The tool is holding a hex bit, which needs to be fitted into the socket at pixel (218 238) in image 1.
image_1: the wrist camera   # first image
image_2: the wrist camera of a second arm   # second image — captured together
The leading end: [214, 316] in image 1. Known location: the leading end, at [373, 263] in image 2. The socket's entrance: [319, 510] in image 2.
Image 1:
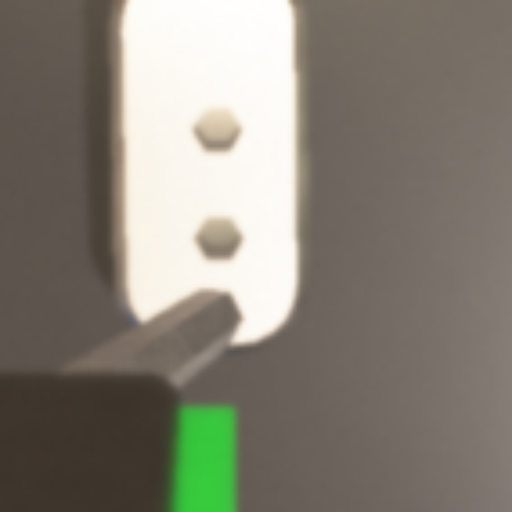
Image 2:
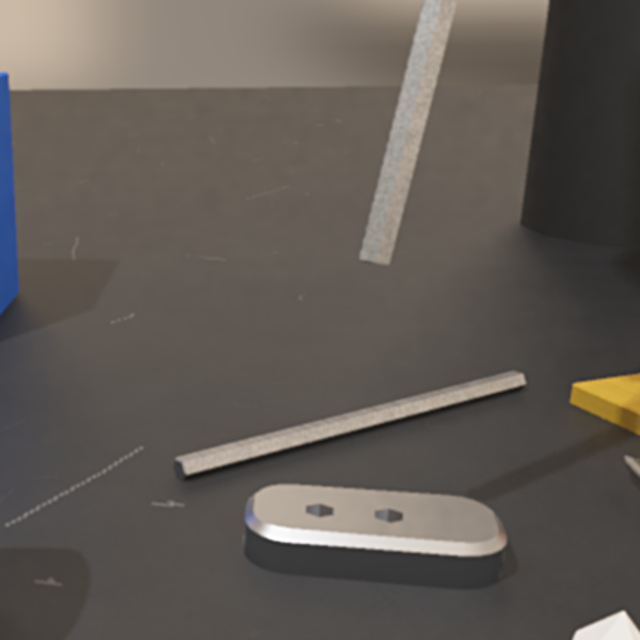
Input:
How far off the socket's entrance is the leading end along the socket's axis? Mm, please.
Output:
37.0 mm
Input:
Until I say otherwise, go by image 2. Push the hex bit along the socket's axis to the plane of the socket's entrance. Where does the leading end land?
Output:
[352, 513]
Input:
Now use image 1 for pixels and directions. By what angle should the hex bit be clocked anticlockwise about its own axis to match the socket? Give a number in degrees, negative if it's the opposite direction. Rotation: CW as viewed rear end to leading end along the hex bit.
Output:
1
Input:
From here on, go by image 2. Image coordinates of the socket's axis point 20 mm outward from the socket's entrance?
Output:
[329, 382]
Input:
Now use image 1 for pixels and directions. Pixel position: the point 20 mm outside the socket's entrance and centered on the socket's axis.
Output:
[215, 306]
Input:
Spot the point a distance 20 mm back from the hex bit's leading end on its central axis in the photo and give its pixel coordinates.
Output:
[148, 362]
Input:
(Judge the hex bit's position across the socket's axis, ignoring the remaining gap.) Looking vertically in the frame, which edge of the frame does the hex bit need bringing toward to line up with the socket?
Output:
The bottom edge
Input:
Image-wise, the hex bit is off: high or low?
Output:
High
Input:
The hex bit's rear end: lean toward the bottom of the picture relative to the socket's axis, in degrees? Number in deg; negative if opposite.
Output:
-10
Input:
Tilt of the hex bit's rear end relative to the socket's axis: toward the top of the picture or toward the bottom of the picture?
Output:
up
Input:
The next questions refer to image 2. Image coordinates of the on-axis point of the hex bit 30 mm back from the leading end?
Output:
[433, 25]
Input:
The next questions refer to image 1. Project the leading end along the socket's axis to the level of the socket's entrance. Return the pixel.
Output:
[220, 188]
